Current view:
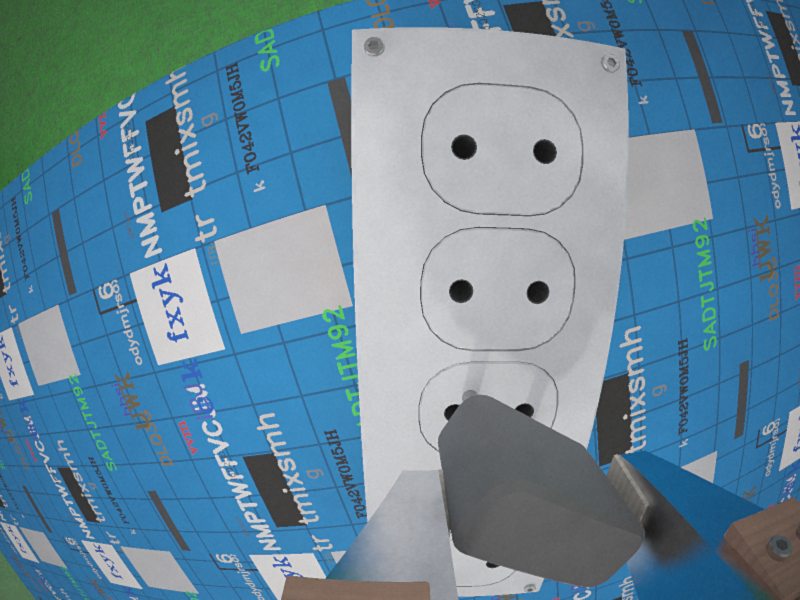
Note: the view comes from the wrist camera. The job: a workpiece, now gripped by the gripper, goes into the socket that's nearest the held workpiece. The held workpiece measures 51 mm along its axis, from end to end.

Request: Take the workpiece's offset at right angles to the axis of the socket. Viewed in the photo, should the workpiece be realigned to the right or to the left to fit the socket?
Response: Left
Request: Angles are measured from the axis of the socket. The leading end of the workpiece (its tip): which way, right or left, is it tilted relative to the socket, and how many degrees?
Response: Left, 4°
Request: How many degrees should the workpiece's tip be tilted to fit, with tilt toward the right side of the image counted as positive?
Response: 4°
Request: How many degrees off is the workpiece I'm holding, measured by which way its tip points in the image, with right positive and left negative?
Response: -4°
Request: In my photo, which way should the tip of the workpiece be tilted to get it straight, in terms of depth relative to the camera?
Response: Toward the camera
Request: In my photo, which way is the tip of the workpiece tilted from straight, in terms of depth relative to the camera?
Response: Away from the camera
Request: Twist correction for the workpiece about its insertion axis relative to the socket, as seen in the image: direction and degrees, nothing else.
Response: counterclockwise 30°
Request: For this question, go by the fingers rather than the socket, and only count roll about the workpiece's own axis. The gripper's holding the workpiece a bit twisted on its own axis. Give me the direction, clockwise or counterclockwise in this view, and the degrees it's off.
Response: Clockwise, 30°
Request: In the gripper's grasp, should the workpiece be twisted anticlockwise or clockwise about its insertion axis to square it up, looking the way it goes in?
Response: Anticlockwise
